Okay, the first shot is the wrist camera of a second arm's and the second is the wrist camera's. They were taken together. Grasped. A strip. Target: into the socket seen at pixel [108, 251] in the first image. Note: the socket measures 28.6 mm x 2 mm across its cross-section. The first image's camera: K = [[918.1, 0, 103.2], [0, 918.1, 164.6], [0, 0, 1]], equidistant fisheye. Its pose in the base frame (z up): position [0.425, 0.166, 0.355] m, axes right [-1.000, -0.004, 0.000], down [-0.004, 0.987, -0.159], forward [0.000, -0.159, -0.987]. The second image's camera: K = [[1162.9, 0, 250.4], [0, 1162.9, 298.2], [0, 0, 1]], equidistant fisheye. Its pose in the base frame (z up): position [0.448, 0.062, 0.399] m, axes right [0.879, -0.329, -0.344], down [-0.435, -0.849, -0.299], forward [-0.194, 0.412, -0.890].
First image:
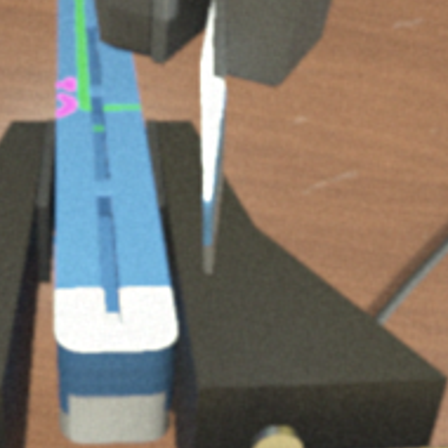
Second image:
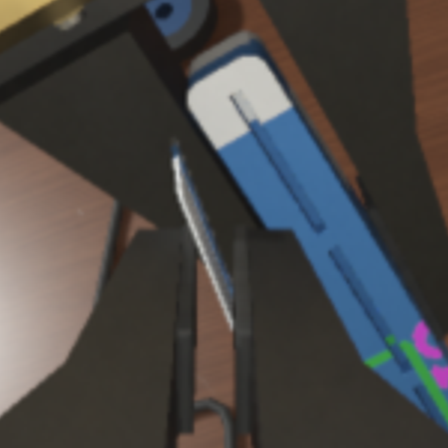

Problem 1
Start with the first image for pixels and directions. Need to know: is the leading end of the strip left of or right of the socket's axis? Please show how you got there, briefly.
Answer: Leading end at (216, 207), socket at (108, 251)
Gap along the axis ≈ 8.1 mm
Pushed straight in, it lands at (211, 258)
Its miss has a component of 103.5 px right
Scale that way ≈ 7.65 px/mm
Offset = 103.5 / 7.65 = 13.5 mm
Final answer: right

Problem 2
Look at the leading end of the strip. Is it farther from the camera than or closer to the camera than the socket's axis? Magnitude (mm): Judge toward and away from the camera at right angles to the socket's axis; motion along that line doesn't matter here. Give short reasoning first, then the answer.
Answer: The first image: leading end at (216, 207), socket at (108, 251)
The second image: leading end at (203, 213), socket at (279, 165)
Let g be the gap along the axis, d the offset away from the first image's camera, and s the offset to the right in the first image
s ≈ 13.5 mm
In the first image it looks 5.7 mm out along the axis: 0.81 g + 0.59 d - 0.04 s = 5.7
In the second image it looks 5.8 mm out along the axis: 0.36 g + 0.9 d + 0.24 s = 5.8
Solving: g = 7.9 mm, d = -0.3 mm
Final answer: closer, 0.3 mm

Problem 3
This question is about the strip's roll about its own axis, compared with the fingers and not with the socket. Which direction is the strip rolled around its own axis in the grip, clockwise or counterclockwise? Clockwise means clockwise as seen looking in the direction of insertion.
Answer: counterclockwise

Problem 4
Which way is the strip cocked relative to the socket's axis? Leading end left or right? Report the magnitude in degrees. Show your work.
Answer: Leading end at (216, 207)
10 mm back along its center line: (215, 137)
If it were straight, that would be at (221, 137)
The difference has a component of 6.1 px left
At about 8.3 px/mm, that's 6.1 / 8.3 = 0.7 mm
Its back end leans asin(0.7 / 10) = 4° that way, so its leading end points right
Final answer: right, 4 degrees

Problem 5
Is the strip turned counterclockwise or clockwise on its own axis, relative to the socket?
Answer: clockwise

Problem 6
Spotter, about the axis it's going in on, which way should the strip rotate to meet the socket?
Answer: Counterclockwise
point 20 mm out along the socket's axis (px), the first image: (109, 116)
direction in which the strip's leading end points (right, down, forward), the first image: [0.07, 0.86, 0.51]
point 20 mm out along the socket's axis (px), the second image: (286, 213)
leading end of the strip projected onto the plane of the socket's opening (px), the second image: (203, 194)

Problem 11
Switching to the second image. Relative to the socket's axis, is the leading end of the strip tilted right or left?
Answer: left

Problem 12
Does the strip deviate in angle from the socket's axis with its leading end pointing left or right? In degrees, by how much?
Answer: left, 4 degrees

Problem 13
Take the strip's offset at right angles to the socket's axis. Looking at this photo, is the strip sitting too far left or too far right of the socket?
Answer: It's sitting too far left.
